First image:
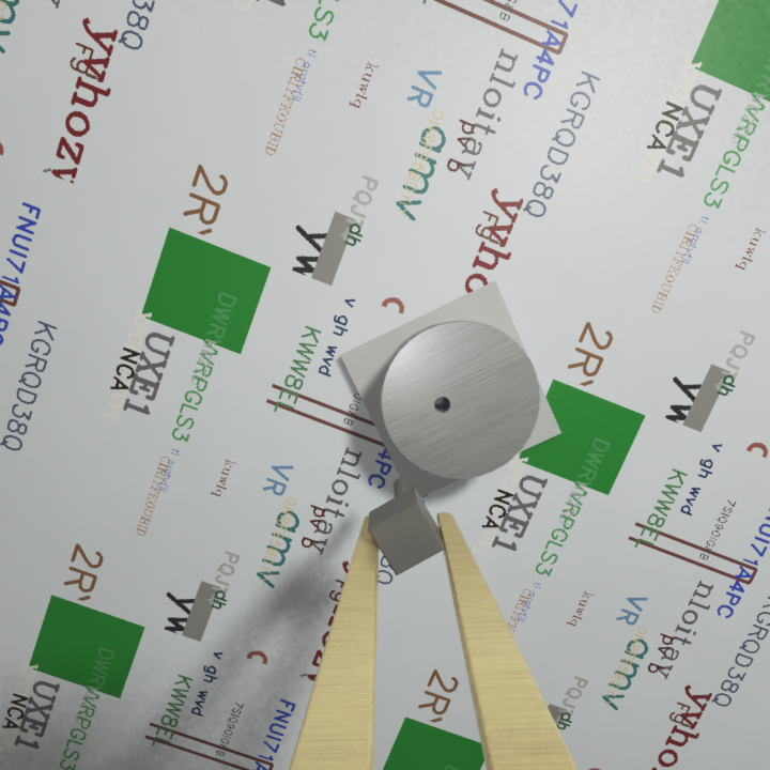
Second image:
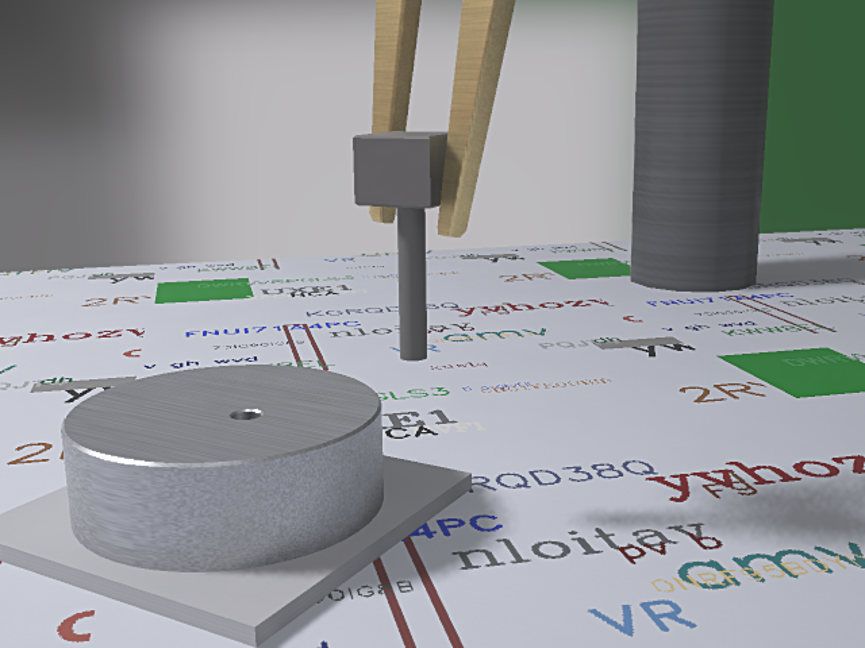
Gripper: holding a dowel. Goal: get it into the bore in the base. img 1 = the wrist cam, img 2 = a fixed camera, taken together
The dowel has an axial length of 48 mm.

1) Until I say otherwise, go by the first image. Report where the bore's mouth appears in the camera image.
[442, 404]

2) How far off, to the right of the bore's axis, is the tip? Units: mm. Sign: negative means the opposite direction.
-28

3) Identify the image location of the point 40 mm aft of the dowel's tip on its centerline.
[405, 528]

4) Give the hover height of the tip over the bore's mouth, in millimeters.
12 mm

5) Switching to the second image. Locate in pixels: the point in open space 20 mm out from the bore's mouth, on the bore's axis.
[241, 324]

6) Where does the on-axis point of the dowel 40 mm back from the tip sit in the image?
[410, 171]

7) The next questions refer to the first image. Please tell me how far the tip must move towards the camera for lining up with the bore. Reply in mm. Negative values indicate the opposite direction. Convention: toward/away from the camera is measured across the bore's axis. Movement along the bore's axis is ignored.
23

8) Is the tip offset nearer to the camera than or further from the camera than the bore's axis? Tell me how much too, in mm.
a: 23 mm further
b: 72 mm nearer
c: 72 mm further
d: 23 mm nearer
a

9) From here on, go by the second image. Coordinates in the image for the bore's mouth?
[246, 414]

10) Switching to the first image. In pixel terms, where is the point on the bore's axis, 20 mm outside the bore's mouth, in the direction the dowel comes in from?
[449, 413]

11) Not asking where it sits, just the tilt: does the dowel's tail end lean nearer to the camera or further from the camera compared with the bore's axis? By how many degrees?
0°

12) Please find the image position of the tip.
[400, 485]

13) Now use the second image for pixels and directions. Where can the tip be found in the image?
[413, 357]

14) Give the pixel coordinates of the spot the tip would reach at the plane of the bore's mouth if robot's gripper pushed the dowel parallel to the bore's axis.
[414, 408]

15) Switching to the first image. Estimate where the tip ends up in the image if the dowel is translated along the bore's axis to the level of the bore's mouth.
[399, 475]
